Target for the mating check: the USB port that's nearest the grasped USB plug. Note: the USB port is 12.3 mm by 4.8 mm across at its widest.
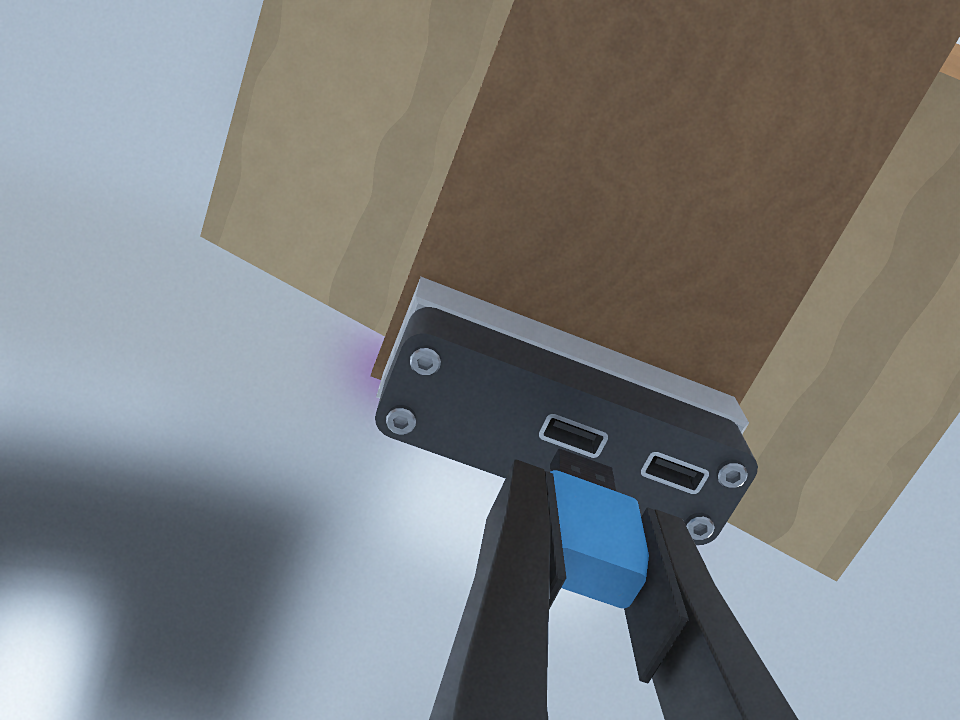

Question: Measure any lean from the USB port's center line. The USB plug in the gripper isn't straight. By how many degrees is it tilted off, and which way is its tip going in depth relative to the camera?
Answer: 2°, tip toward the camera
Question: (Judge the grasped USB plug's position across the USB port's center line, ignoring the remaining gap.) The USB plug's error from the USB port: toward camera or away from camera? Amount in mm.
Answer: Away from camera, 1.1 mm.
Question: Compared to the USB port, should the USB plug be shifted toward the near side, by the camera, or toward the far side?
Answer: Toward the near side, 1.1 mm.
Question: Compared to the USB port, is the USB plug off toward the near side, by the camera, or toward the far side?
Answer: Toward the far side, 1.1 mm.
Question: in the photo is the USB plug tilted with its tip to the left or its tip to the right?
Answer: right
